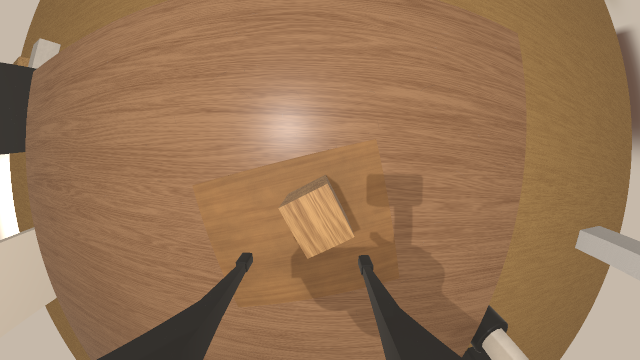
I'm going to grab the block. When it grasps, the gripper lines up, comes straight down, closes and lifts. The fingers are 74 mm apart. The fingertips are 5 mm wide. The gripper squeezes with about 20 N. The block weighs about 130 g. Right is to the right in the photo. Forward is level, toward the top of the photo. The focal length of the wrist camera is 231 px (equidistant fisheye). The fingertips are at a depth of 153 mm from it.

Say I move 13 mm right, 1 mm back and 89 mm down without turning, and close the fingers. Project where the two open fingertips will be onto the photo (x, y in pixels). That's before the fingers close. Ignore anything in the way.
(287, 221) and (357, 221)

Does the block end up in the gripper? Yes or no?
Yes
